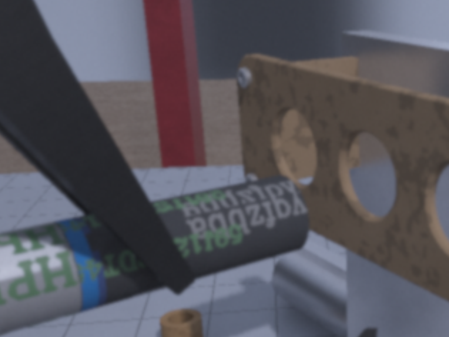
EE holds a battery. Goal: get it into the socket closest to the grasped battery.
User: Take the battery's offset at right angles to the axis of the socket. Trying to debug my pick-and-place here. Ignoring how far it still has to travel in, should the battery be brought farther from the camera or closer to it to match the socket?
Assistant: Closer
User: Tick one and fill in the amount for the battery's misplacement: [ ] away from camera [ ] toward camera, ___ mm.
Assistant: Away from camera, 2.3 mm
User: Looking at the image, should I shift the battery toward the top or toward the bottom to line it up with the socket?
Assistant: Shift it toward the top of the image.
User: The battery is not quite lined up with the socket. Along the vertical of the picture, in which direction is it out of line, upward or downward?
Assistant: Downward
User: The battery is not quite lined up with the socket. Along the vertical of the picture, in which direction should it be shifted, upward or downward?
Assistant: Upward
